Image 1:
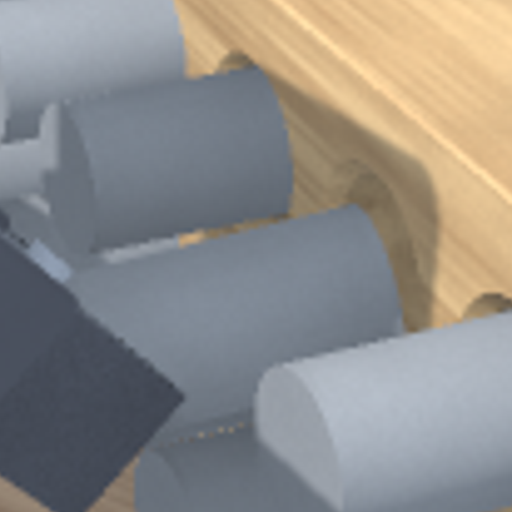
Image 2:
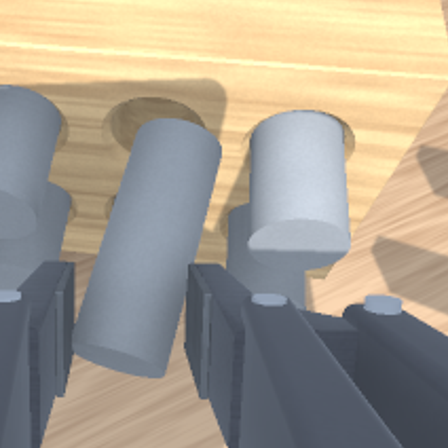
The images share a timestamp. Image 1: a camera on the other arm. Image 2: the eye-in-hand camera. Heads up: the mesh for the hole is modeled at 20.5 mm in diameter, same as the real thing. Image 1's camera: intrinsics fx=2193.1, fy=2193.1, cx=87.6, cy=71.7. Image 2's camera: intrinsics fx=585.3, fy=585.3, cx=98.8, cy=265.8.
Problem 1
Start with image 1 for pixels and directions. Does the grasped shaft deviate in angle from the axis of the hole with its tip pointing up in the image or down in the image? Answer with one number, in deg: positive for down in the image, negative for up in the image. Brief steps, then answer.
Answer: Tip at [374, 286]
20 mm back along its center line: [209, 328]
If it were straight, that would be at [217, 322]
The difference has a component of 4.8 px down in the image
At about 8.87 px/mm, that's 4.8 / 8.87 = 0.5 mm
Its rear end leans asin(0.5 / 20) = 1° that way, so its tip points up in the image
So: -1
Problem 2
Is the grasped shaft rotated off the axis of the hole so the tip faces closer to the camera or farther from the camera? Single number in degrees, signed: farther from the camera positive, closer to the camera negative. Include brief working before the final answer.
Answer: If it were straight, the grasped shaft would be seen about 64° from end-on
It's seen about 76° from end-on
Its rear end leans 76 - 64 = 12° farther from the camera, so its tip points closer to the camera
So: -12
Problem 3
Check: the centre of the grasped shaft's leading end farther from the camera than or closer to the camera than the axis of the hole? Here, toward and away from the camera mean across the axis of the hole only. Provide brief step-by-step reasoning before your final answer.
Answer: Image 1: tip at [374, 286], hole at [368, 261]
Image 2: tip at [178, 145], hole at [153, 136]
Let g be the gap along the axis, d the offset away from image 1's camera, and s the offset downward in image 1
s ≈ 3.0 mm
In image 1 it looks 0.0 mm out along the axis: 0.9 g + 0.44 d = 0.0
In image 2 it looks 5.9 mm across the axis (right is positive): -0.79 d + 0.61 s = 5.9
Solving: g = 2.5 mm, d = -5.2 mm
So: closer
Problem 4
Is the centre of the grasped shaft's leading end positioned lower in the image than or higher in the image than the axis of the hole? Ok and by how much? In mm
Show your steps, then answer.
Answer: Tip at [374, 286], hole at [368, 261]
Gap along the axis ≈ 2.6 mm
Pushed straight in, it lands at [393, 282]
Its miss has a component of 25.8 px down in the image
Scale that way ≈ 8.58 px/mm
Offset = 25.8 / 8.58 = 3.0 mm
So: 3.0 mm lower
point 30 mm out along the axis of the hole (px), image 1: [136, 312]
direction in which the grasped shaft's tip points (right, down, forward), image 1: [0.96, -0.23, 0.15]
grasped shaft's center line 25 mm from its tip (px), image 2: [150, 243]
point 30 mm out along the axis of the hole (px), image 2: [138, 247]
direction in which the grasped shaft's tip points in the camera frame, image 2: [0.29, -0.90, 0.34]
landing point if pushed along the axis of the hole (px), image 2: [179, 137]
